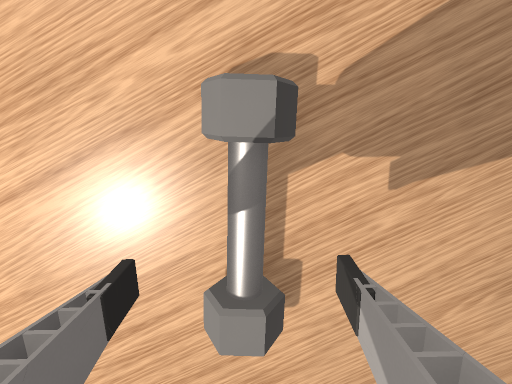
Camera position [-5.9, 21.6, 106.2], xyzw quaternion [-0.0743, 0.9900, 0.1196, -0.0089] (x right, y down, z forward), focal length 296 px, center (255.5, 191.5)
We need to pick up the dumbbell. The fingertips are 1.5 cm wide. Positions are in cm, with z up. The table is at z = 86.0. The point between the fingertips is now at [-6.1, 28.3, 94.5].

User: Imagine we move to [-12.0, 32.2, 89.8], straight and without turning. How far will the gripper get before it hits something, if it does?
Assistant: About 6.8 cm

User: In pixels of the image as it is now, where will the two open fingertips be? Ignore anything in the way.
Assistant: [257, 307] and [395, 304]

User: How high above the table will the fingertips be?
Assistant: 3.8 cm
